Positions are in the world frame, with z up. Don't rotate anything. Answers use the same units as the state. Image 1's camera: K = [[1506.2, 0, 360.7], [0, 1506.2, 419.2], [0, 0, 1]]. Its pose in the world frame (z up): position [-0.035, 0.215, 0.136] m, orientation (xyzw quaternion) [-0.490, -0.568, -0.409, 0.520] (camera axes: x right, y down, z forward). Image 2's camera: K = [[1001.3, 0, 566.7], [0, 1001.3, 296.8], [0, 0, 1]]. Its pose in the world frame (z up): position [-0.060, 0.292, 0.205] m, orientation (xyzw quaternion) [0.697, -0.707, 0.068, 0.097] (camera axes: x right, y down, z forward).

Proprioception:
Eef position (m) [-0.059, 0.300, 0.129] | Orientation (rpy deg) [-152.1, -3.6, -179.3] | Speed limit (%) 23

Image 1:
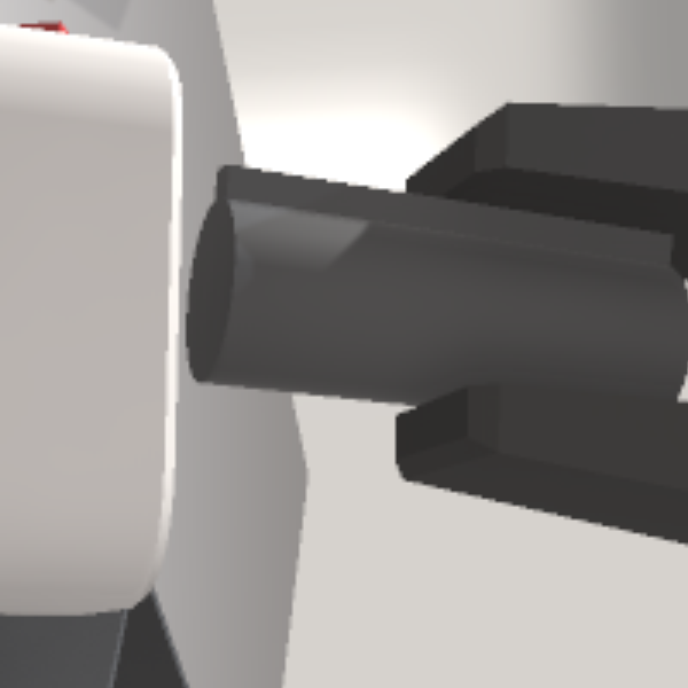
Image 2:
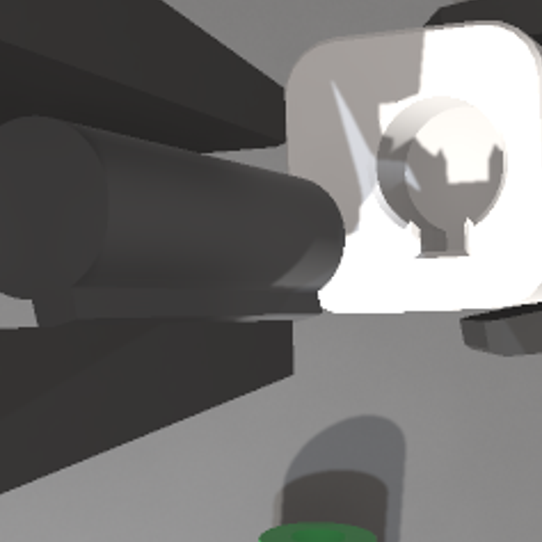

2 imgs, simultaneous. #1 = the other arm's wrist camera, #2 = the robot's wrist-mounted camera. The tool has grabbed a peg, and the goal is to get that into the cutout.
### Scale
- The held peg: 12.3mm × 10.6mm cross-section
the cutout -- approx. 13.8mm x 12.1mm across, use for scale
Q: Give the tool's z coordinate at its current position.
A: 0.129 m
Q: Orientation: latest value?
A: [-152.1, -3.6, -179.3]
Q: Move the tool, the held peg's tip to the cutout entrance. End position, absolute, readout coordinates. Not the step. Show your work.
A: Now at [-0.059, 0.300, 0.129]
Move by [0.007, -0.013, -0.001]
x: -0.059 + 0.007 = -0.052
y: 0.300 - 0.013 = 0.287
z: 0.129 - 0.001 = 0.128
=> [-0.052, 0.287, 0.128]
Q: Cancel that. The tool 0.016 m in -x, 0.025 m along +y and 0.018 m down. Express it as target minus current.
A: [-0.016, 0.025, -0.018]
